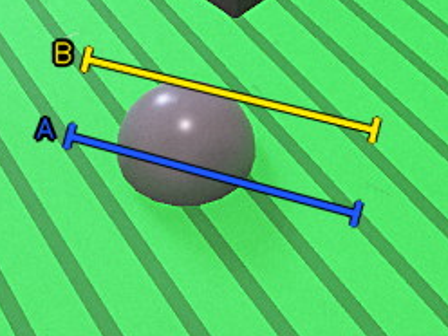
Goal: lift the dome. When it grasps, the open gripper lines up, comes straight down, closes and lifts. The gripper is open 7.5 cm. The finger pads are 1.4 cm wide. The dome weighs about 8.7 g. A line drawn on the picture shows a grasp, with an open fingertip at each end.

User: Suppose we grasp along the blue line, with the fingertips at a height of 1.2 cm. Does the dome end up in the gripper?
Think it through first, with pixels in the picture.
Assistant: Open fingertips: [69, 136] and [356, 213]
Way in: clear.
The fingers overlap it by 0.6 cm from their tips.
They meet a corner or a slope.
That's too steep for friction to hold.
Answer: No
